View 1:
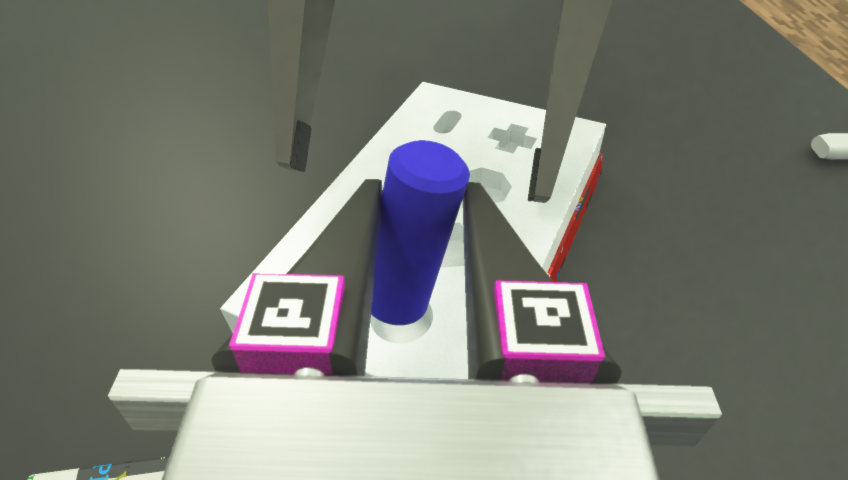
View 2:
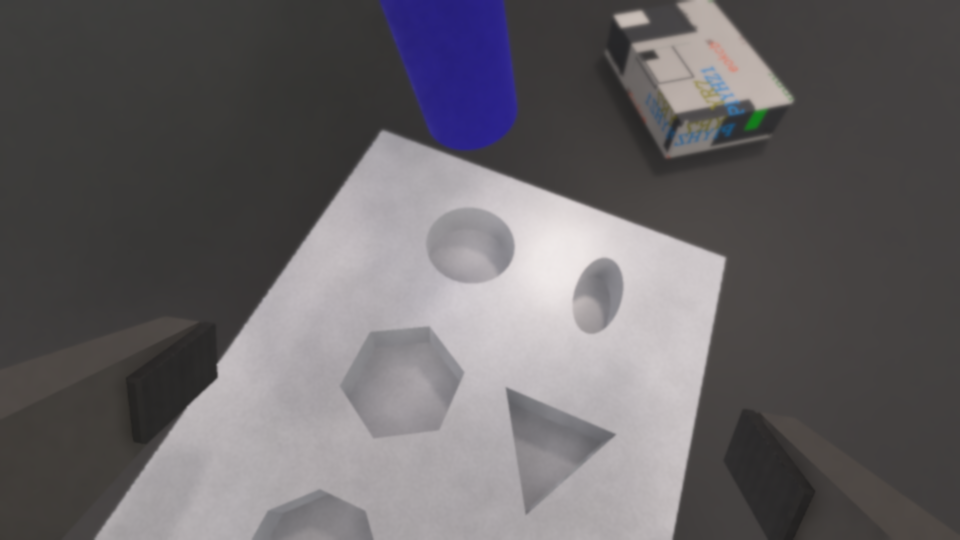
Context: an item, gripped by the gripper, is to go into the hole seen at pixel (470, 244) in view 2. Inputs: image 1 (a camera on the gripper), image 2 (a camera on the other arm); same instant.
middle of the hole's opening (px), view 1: (401, 316)
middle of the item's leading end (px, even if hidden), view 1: (394, 302)
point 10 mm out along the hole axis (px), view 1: (399, 299)
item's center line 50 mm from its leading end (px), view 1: (427, 174)
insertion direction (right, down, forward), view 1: [0.04, 0.68, 0.73]
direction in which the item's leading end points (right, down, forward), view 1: [-0.20, 0.71, 0.68]
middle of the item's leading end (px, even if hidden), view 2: (472, 118)
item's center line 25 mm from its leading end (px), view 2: (448, 22)
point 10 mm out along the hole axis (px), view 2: (473, 222)
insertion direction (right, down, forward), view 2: [-0.07, 0.47, 0.88]
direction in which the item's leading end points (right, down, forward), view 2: [0.16, 0.41, 0.90]
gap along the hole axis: 29 mm
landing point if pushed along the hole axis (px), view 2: (466, 196)
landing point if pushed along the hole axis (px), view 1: (401, 352)

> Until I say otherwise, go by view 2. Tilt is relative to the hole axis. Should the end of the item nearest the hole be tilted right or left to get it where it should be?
left

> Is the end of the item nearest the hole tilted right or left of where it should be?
right

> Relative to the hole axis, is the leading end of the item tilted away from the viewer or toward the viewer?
away

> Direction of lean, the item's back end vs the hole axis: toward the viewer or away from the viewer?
toward

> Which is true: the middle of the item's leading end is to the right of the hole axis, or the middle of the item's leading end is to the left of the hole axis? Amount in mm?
left, 2 mm

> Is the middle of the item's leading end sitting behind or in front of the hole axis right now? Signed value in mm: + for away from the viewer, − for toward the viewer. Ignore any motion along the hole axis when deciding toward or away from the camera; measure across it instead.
15

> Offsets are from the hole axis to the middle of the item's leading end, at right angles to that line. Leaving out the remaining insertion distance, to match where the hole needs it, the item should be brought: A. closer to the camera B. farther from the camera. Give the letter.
A

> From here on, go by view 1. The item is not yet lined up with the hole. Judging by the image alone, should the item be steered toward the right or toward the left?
Toward the right

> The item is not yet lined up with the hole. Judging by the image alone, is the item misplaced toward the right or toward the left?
Toward the left

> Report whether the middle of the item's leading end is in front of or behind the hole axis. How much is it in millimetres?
in front, 15 mm
